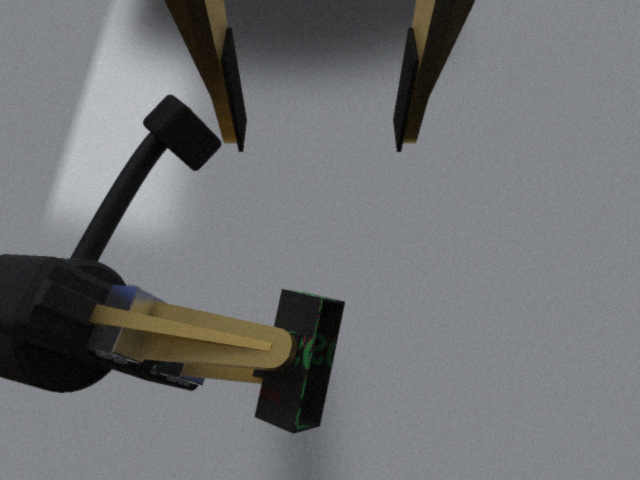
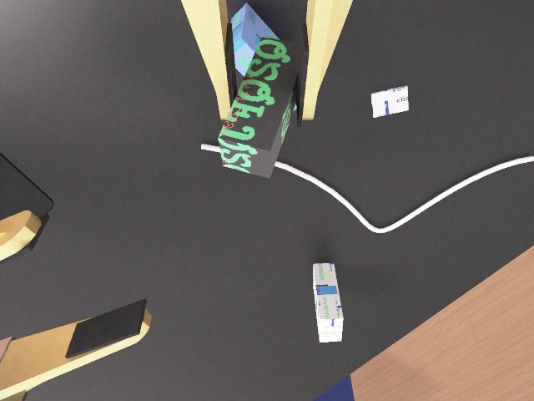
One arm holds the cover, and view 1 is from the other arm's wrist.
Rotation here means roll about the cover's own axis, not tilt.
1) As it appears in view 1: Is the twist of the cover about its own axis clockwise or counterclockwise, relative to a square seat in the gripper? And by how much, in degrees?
Counterclockwise, 17 degrees

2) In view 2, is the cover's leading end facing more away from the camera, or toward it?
Away

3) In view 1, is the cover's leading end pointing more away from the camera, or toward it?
Toward

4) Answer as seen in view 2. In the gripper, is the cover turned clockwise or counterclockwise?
Clockwise
